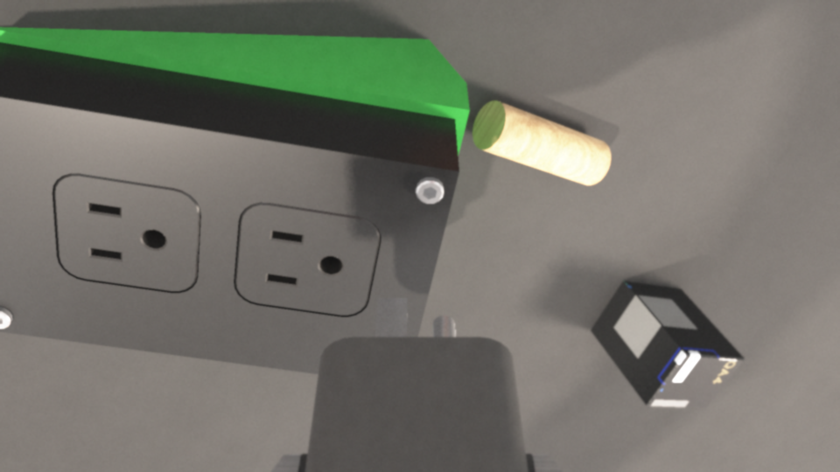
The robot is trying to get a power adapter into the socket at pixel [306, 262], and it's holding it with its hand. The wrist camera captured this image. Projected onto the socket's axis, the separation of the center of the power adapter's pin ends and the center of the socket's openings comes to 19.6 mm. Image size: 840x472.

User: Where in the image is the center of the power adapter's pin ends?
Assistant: (416, 322)

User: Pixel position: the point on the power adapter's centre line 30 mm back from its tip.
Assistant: (416, 427)

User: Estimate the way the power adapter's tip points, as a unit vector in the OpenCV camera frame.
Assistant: [0.00, -0.58, 0.82]

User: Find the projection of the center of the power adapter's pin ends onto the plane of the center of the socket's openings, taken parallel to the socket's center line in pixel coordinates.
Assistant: (416, 267)

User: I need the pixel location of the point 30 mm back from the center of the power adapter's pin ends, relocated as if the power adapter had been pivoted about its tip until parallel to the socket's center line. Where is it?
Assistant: (416, 427)

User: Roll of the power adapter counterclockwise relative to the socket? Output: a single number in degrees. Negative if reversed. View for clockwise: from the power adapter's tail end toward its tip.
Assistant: +11

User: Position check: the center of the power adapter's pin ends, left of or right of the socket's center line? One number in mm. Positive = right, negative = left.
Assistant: +26

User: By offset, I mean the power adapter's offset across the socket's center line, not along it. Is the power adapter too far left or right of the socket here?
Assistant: right
